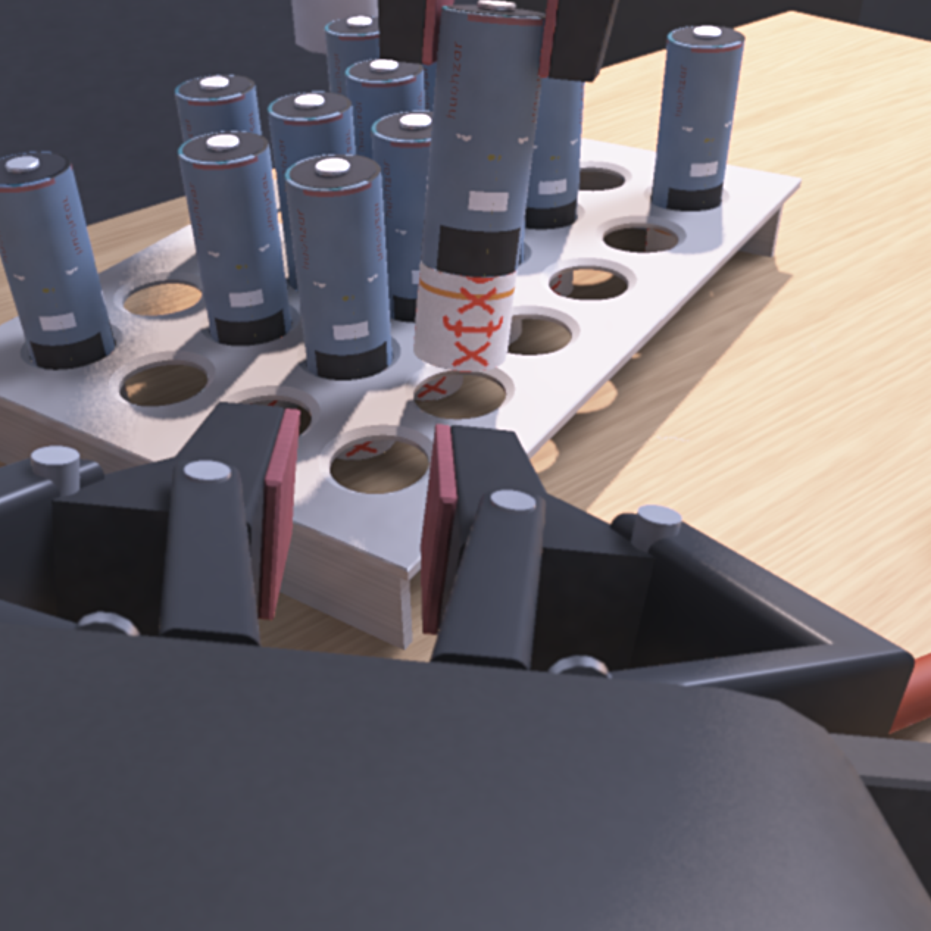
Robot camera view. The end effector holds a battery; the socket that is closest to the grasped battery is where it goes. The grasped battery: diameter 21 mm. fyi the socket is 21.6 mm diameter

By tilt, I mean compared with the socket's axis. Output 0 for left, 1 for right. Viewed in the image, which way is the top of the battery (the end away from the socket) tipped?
1
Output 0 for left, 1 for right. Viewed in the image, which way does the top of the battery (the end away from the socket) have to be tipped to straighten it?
0
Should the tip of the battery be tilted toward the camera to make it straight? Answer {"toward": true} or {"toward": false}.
{"toward": false}
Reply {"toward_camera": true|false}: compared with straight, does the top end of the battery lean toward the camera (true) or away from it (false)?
{"toward_camera": false}
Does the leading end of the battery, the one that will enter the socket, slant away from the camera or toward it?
toward
